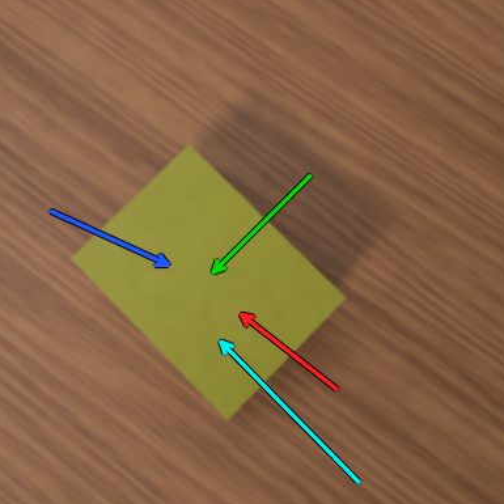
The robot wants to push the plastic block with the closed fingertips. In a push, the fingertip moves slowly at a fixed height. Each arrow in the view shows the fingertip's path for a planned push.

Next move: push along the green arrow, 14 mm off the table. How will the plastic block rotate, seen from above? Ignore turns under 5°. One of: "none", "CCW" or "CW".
none
